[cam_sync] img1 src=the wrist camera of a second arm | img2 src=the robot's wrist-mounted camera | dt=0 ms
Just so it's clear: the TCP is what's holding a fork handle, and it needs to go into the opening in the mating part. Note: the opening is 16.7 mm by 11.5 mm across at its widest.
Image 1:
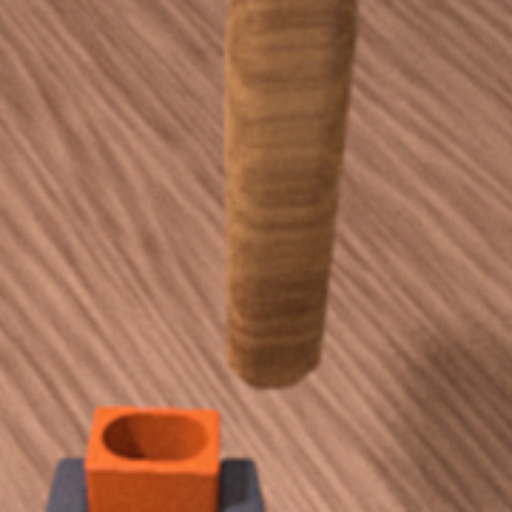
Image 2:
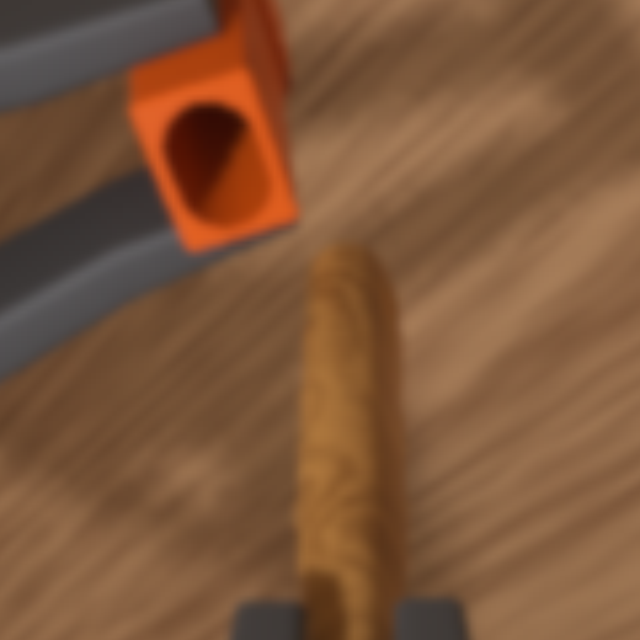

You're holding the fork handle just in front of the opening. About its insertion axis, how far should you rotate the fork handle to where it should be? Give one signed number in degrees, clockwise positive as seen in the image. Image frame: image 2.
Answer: +4°
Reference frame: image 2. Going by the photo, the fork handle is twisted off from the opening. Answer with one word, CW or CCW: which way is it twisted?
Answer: CCW
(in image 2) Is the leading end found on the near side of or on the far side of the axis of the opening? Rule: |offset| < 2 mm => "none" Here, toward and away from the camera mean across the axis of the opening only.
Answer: far side
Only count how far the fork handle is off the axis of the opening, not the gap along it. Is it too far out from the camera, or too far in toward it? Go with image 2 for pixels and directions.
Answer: Too far out from the camera, 15.4 mm.
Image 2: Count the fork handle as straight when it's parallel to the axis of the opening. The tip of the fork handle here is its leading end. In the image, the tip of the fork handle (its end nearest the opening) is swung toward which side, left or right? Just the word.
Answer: right
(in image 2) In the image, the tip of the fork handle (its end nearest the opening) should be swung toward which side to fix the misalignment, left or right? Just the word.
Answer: left
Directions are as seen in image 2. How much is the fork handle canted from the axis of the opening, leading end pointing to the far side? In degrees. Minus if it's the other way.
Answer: 2
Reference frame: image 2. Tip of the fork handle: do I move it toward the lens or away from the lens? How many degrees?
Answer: Toward the lens, 2°
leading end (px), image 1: (272, 377)
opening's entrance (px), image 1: (155, 436)
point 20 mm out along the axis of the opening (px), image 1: (152, 324)
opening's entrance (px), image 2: (217, 166)
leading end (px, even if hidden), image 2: (354, 279)
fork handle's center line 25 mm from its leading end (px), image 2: (353, 392)
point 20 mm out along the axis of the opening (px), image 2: (223, 254)
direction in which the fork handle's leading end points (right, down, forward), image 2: [-0.01, -0.72, 0.69]
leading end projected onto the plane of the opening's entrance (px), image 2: (352, 265)
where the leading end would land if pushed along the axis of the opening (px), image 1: (270, 393)
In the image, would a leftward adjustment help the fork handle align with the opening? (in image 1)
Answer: Yes
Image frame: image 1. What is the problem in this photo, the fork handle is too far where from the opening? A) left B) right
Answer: B
